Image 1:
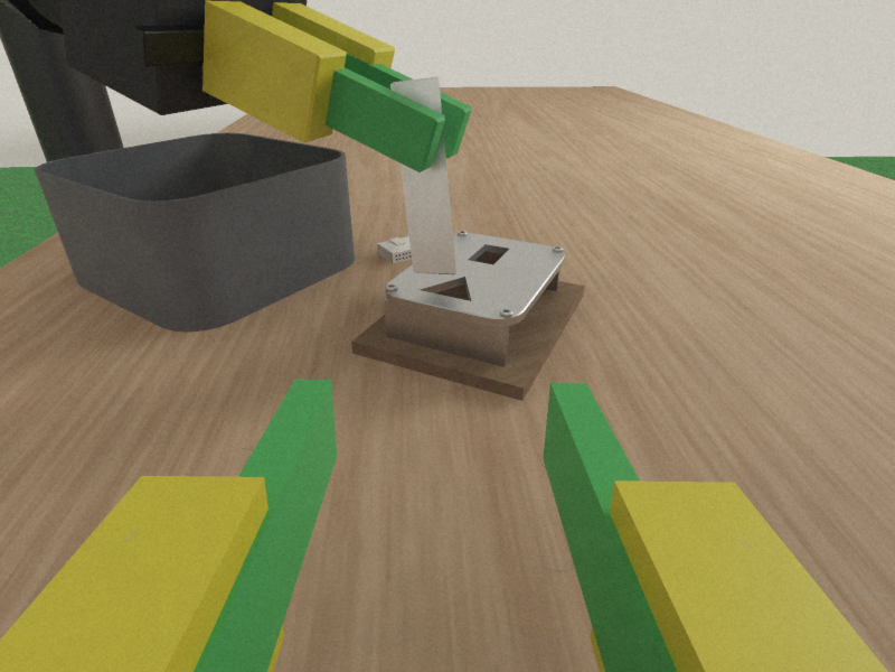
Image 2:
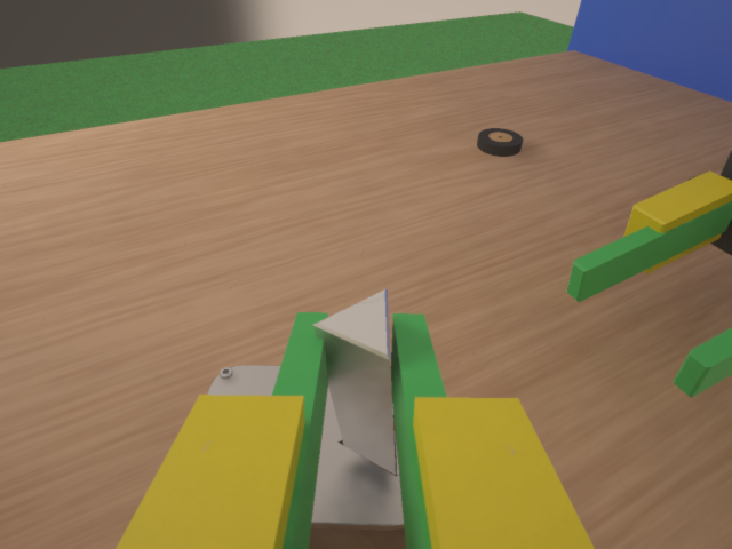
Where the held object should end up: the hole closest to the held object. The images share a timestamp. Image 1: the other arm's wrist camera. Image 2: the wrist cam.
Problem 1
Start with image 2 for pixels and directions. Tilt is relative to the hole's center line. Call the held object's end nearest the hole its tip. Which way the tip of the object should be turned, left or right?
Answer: It should be turned to the left.
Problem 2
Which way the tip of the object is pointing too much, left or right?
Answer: It points too much to the right.
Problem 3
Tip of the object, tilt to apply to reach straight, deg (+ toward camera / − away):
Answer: 8°
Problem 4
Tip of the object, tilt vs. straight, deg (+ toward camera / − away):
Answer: -8°
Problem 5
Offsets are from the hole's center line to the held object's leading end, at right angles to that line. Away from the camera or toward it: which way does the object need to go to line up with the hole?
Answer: away
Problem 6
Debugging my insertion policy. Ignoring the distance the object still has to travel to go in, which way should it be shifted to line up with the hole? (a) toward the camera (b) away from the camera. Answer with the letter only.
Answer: b
